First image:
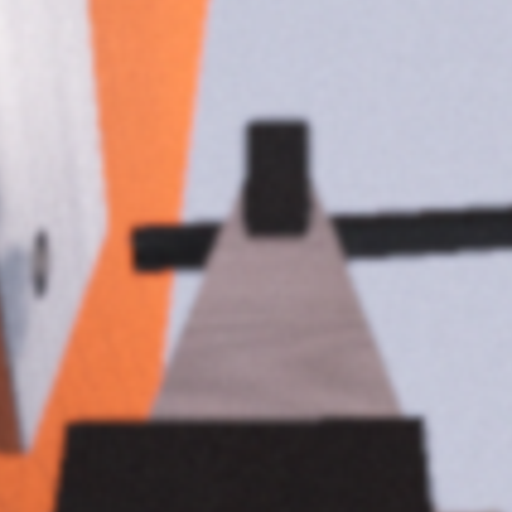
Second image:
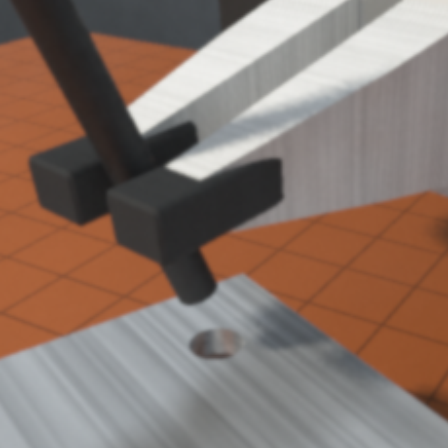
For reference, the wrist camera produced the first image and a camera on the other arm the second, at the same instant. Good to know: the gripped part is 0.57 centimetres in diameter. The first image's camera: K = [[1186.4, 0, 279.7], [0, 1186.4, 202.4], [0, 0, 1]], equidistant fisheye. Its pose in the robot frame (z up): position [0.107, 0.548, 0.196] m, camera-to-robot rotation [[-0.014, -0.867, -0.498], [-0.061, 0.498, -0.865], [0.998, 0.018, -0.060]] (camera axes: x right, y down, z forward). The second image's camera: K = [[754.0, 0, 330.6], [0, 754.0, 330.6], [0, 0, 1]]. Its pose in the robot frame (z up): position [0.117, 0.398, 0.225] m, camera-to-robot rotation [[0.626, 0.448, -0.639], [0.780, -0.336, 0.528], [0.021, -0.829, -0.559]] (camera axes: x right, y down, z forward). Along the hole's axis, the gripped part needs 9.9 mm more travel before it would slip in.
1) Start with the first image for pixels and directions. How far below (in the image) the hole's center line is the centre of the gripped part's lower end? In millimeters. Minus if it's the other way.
-1.8
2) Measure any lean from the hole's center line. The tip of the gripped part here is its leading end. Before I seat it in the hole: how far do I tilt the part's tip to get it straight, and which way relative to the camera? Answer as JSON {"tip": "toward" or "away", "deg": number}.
{"tip": "away", "deg": 19}
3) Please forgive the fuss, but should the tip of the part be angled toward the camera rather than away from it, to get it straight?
No
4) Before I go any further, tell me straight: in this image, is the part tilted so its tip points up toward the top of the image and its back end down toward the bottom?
No
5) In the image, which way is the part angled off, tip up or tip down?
Tip down
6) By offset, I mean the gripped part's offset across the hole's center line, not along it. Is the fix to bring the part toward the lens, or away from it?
Toward the lens, 1.8 mm.
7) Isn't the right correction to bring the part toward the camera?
Yes
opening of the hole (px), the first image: (41, 263)
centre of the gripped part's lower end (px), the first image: (133, 250)
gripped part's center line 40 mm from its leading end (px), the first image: (468, 230)
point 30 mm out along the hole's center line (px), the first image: (316, 270)
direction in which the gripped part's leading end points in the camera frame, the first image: [-0.96, 0.05, -0.27]
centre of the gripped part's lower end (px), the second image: (198, 291)
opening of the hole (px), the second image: (216, 343)
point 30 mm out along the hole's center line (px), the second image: (201, 142)
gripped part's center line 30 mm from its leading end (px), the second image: (87, 86)
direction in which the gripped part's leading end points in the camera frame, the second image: [0.30, 0.72, 0.63]
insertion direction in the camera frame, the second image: [-0.02, 0.83, 0.56]
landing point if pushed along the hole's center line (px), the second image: (203, 351)
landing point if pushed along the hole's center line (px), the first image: (45, 247)
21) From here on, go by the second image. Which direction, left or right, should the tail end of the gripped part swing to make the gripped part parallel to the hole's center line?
right
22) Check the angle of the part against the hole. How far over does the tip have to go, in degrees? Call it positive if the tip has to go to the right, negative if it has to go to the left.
-19°
